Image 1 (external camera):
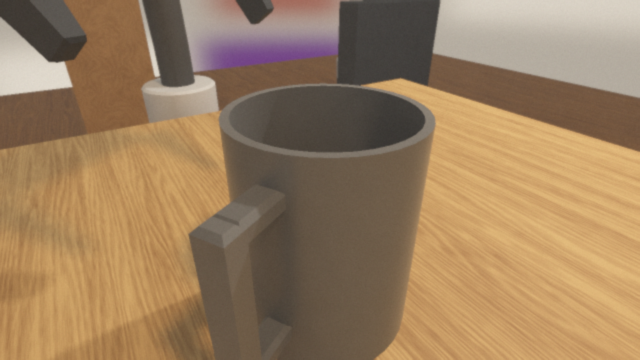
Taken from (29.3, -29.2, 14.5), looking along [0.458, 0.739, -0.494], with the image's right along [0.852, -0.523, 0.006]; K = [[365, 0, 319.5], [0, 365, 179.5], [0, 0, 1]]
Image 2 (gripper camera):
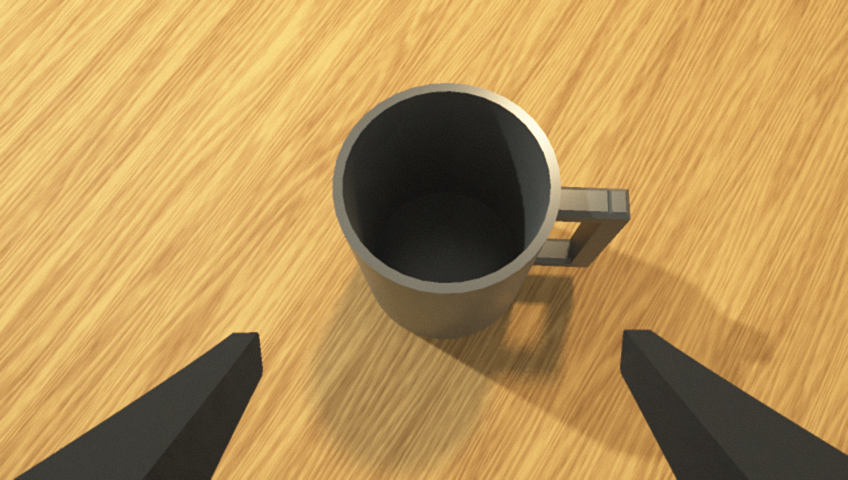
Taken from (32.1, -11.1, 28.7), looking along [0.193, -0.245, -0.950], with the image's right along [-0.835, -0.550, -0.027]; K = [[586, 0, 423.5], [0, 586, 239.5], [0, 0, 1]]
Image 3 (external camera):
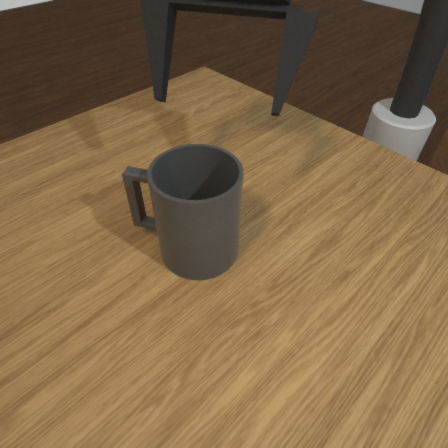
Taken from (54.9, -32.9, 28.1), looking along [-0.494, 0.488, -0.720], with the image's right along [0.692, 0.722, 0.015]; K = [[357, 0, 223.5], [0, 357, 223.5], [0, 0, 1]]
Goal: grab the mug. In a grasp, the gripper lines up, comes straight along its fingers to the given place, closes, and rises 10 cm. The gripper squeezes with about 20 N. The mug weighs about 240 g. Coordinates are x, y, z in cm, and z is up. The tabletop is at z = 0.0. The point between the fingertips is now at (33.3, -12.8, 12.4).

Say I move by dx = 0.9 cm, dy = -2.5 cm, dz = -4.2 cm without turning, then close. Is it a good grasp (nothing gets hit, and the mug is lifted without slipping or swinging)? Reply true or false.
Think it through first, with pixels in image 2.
Open fingertips: (319, 293) and (598, 291)
Their height above the table: 8.2 cm
Way in: clear.
The fingers overlap it by 1.7 cm from their tips.
They meet a corner or a slope.
That's too steep for friction to hold.
Answer: false

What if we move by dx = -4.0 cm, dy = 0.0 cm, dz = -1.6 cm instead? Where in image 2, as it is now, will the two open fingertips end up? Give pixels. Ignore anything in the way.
(385, 435) and (731, 434)

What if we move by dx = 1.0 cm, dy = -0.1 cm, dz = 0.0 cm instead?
(236, 330) and (592, 327)
